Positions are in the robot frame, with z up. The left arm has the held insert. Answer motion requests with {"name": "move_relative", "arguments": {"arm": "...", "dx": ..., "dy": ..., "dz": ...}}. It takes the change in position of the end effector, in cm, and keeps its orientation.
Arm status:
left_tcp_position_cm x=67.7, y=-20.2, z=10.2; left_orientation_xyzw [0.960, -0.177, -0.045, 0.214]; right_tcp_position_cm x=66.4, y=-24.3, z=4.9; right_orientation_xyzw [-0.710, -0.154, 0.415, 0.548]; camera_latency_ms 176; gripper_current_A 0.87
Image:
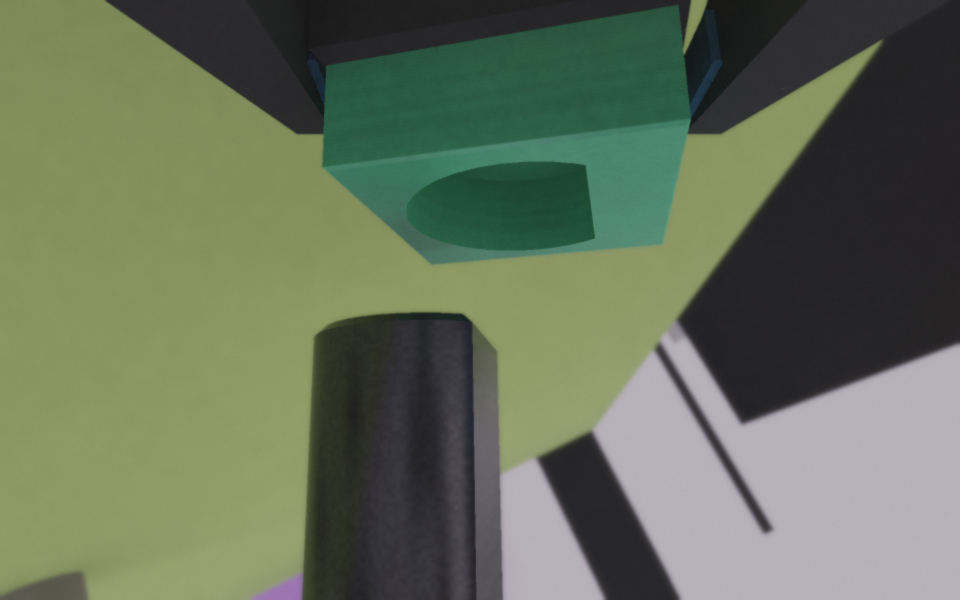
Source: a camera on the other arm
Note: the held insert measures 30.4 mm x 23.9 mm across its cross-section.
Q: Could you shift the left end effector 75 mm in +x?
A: {"name": "move_relative", "arguments": {"arm": "left", "dx": 7.5, "dy": 0.0, "dz": 0.0}}
